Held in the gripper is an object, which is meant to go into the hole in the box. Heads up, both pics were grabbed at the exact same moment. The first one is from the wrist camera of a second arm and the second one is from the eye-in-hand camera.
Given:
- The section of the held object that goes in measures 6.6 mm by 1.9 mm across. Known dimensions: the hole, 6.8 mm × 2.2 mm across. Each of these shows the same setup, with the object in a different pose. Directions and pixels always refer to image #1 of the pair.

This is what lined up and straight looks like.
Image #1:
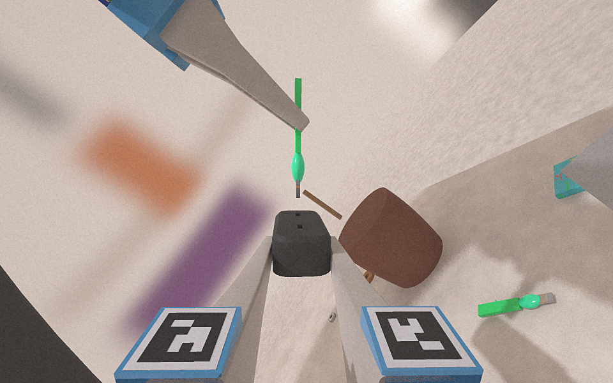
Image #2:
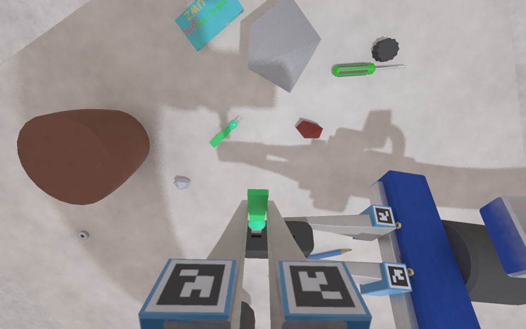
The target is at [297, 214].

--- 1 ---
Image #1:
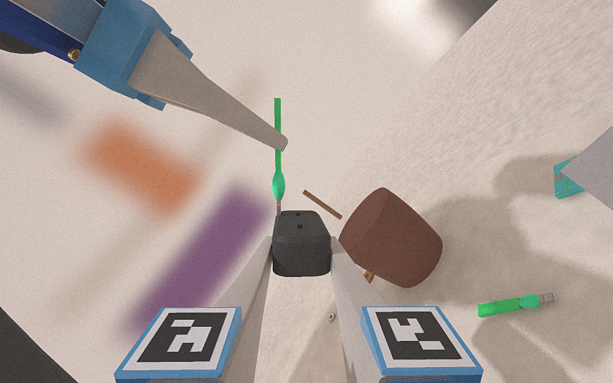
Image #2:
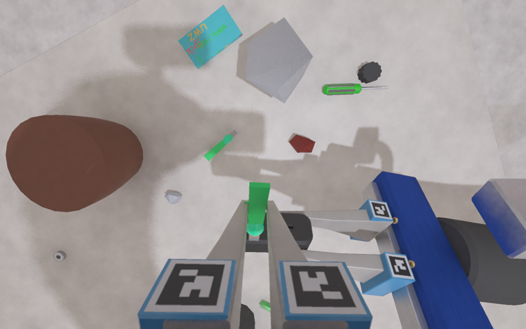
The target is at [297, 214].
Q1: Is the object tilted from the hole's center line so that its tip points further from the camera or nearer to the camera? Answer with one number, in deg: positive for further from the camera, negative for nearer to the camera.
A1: 0
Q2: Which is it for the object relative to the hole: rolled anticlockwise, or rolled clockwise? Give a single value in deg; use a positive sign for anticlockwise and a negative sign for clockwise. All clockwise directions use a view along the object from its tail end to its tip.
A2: 0
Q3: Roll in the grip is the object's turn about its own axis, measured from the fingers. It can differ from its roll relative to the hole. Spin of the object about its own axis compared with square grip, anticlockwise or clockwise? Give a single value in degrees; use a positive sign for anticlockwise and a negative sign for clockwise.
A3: 0

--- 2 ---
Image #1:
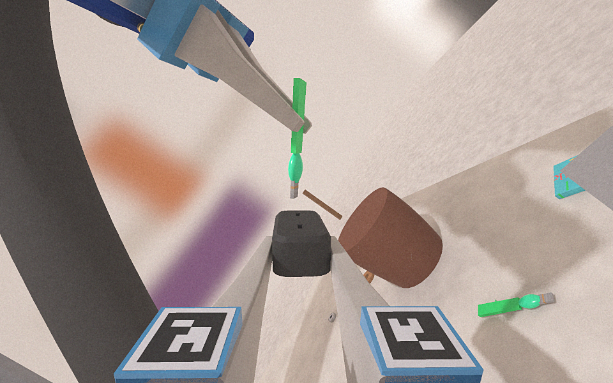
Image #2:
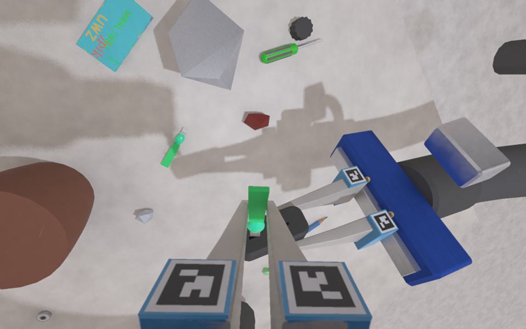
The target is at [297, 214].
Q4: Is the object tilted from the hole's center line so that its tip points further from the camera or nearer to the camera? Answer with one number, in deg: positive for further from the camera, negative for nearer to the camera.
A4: 3
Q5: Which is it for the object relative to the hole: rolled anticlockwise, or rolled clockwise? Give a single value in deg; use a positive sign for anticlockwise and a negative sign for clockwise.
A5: -22
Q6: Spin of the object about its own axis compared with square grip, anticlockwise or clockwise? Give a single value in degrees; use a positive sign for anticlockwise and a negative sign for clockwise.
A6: 0

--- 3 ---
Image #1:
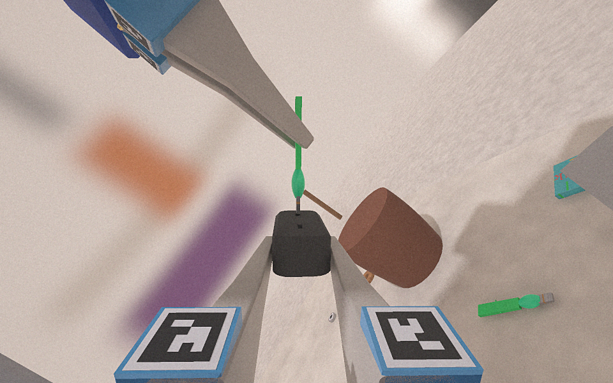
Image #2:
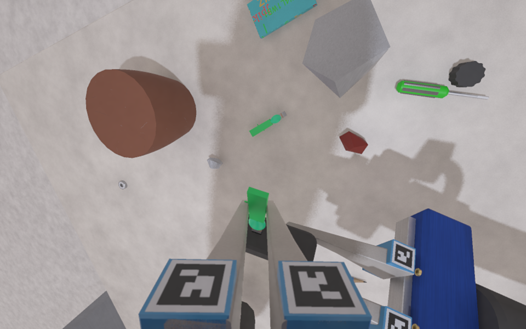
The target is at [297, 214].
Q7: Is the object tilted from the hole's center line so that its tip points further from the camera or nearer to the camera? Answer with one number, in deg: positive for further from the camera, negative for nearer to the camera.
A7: 0
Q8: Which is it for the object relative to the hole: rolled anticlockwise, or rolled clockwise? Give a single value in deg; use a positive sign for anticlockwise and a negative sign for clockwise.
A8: 0
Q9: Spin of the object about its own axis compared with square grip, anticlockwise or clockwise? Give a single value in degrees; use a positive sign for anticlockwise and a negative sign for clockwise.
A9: -19

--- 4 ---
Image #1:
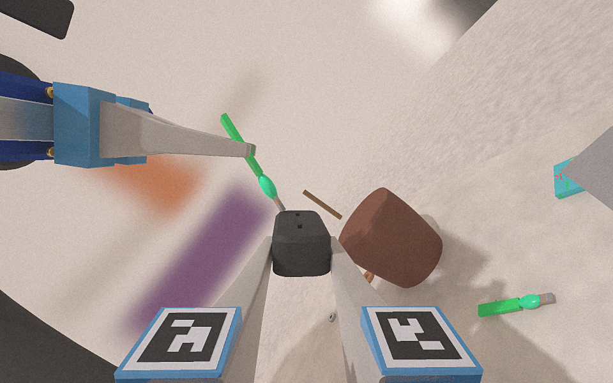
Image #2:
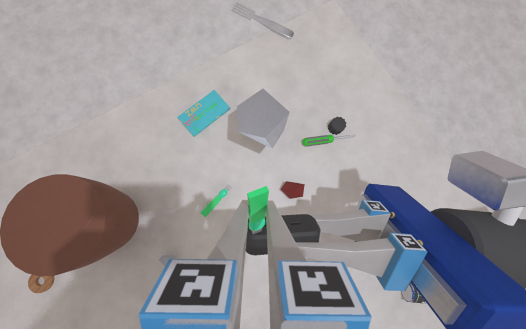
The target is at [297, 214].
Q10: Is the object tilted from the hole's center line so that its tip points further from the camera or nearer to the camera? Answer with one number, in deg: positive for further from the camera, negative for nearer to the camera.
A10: -3
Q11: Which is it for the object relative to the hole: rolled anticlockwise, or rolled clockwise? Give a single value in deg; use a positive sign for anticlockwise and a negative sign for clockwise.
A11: 18
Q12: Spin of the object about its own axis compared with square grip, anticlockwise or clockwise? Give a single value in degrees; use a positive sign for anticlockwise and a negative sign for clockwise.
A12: 25

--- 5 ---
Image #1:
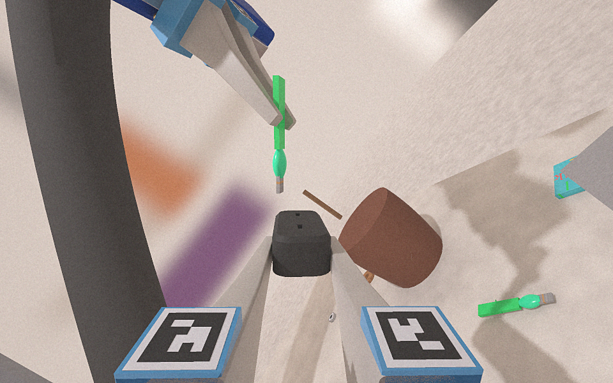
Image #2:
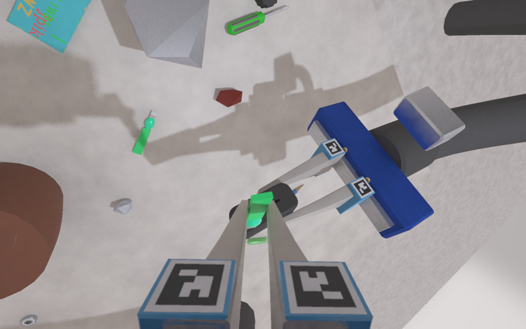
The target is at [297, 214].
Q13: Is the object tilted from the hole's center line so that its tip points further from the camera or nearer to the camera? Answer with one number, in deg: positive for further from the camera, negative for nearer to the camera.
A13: 3
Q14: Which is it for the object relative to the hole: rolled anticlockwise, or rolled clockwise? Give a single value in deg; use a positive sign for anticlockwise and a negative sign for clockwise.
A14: -17
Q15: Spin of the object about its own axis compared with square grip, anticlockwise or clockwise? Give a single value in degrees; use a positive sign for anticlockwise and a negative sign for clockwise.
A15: 14
